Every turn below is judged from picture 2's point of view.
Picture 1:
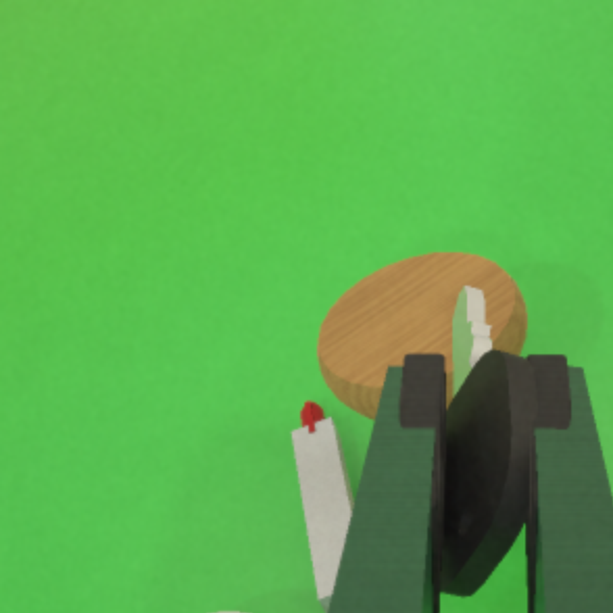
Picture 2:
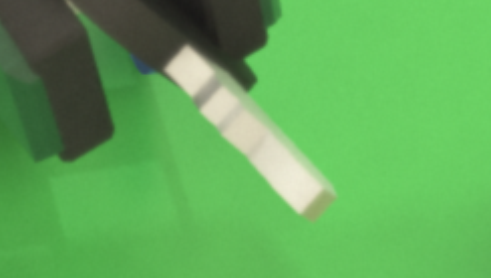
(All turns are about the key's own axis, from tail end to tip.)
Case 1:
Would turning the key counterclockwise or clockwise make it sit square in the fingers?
clockwise
